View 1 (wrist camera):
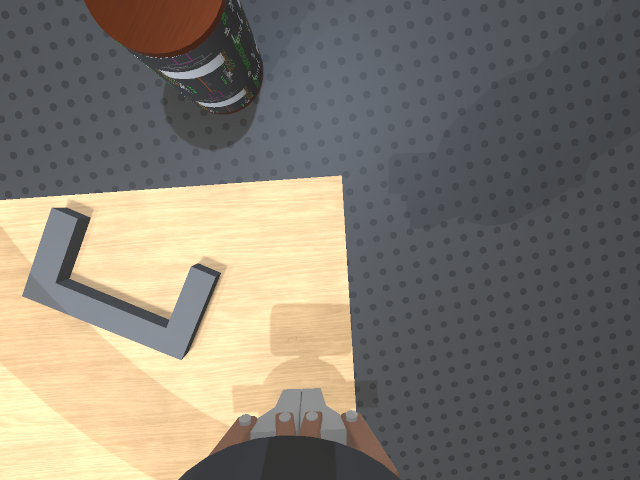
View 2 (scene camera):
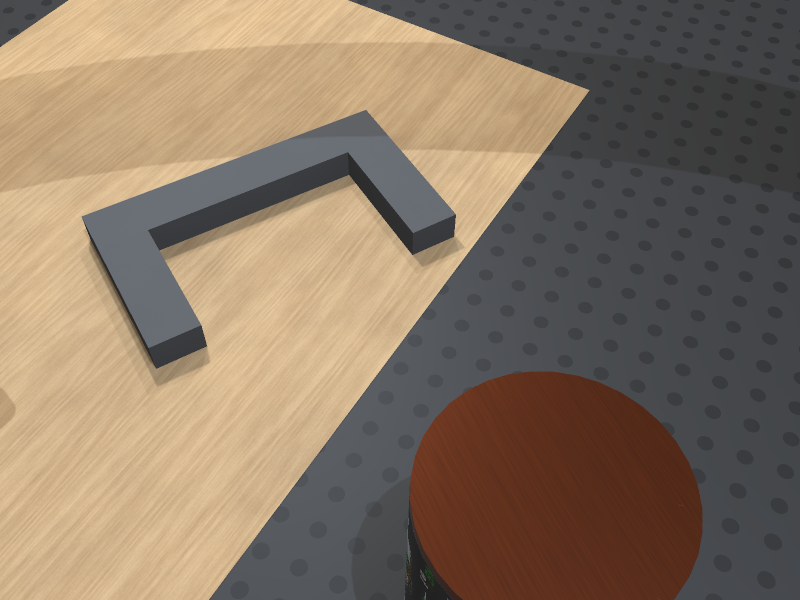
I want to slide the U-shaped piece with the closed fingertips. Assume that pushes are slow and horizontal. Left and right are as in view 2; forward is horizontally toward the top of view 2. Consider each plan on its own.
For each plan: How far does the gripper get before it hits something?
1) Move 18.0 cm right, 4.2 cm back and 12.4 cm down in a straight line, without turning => About 18.1 cm
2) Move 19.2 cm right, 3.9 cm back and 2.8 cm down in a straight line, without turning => All the way
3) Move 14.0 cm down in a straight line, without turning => All the way
